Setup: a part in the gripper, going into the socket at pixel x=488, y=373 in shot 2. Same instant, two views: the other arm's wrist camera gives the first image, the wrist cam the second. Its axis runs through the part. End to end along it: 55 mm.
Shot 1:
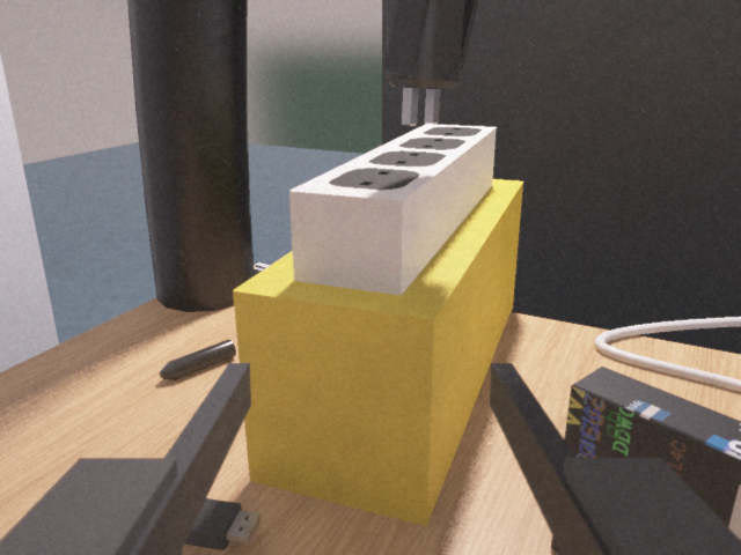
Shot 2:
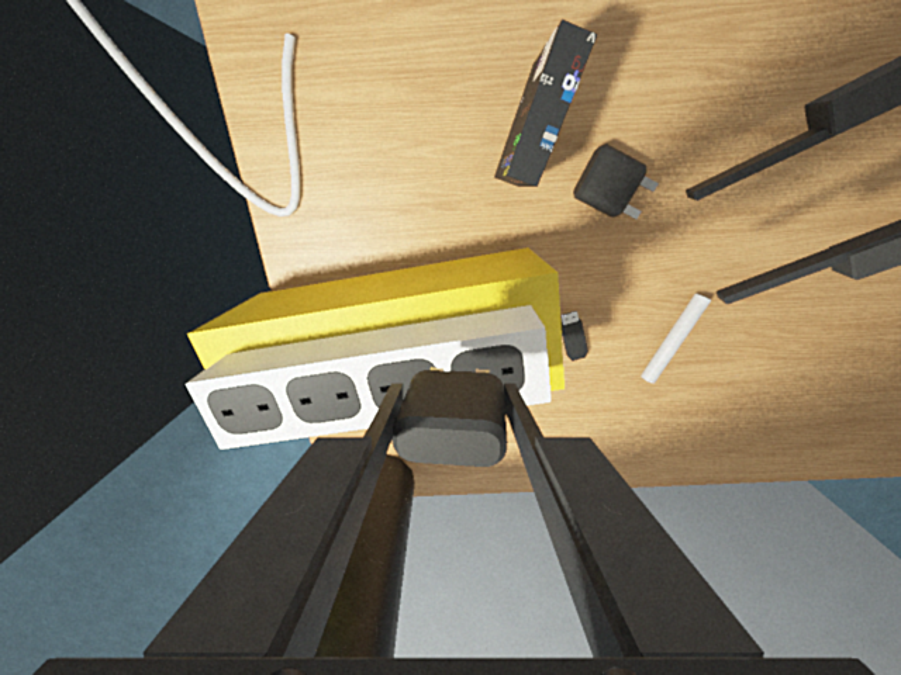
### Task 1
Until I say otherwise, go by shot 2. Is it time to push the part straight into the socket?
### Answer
Not yet. Tilt the part's back end 5° right, pivoting on its leading end. Turn it 10° counterclockwise, as seen from its back end. Move the part 15 mm right and 15 mm to the far side. Then guide it straight in.
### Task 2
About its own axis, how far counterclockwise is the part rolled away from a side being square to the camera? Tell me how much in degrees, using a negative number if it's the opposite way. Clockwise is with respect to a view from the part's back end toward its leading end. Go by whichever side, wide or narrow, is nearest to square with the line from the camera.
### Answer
8
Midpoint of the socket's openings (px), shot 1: [375, 178]
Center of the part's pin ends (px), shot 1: [420, 124]
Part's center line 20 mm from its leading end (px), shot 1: [423, 75]
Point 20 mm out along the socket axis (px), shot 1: [375, 130]
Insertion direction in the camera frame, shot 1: [0.00, 0.93, 0.36]
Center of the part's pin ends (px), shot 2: [459, 371]
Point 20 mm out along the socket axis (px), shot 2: [491, 393]
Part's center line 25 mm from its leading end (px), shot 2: [455, 400]
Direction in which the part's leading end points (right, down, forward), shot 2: [0.09, -0.39, 0.92]
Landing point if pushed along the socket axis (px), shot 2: [459, 352]
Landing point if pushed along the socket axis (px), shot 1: [419, 174]
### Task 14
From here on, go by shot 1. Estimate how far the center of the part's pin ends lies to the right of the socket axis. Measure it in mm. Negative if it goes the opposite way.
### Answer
19
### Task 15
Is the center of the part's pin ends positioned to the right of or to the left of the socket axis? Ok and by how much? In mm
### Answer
19 mm right
